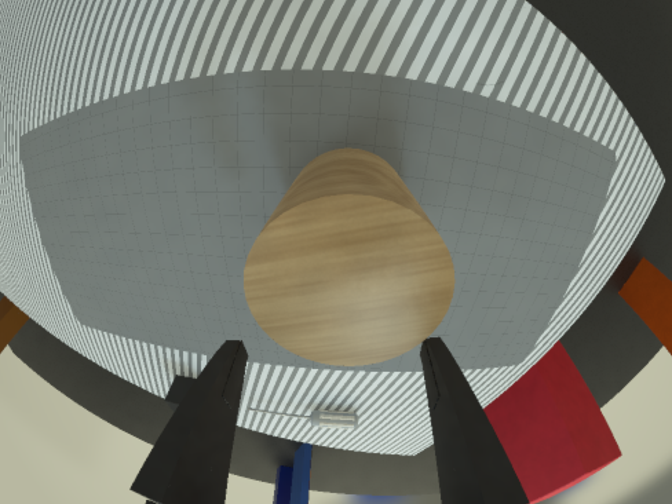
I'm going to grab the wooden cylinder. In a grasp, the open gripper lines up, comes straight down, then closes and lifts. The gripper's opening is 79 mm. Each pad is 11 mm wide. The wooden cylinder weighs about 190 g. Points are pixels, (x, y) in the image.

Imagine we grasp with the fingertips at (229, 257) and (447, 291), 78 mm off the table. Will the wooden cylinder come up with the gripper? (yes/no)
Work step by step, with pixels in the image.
Way in: clear.
The fingers overlap it by 9 mm from their tips.
Width at the pads: 67 mm
Once gripped, the pads press on it head-on.
Weight: about 190 g
Center of mass: (348, 238), 2 mm horizontally from the middle of where it's gripped
The pads can hold that.
Answer: yes
